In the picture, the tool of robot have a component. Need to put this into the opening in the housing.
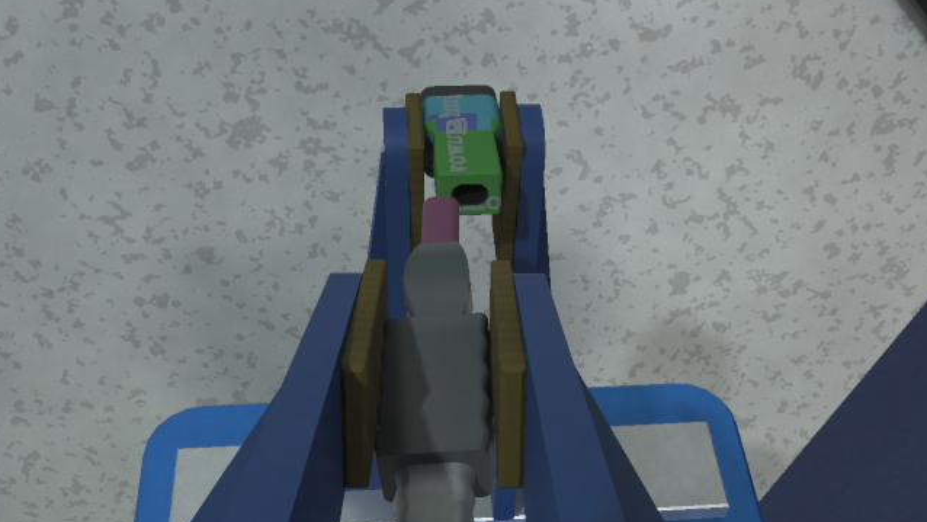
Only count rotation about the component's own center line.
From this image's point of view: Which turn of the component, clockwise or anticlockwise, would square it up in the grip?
clockwise
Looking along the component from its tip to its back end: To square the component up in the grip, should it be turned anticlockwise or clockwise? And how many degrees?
anticlockwise, 5.6°
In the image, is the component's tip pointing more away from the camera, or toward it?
away
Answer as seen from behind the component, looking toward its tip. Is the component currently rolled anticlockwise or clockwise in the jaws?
anticlockwise
